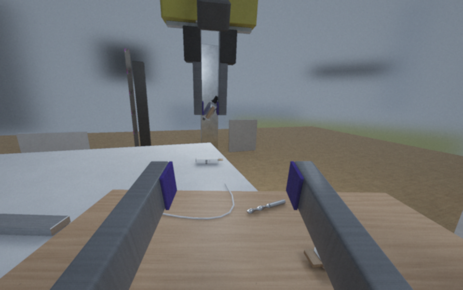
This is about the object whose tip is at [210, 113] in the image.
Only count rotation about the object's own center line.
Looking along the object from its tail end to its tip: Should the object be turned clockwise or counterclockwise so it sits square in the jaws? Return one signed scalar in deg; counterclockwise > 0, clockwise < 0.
-31
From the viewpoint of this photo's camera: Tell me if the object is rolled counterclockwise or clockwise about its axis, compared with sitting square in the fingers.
Clockwise
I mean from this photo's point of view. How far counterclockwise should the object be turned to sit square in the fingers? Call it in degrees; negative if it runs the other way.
+31
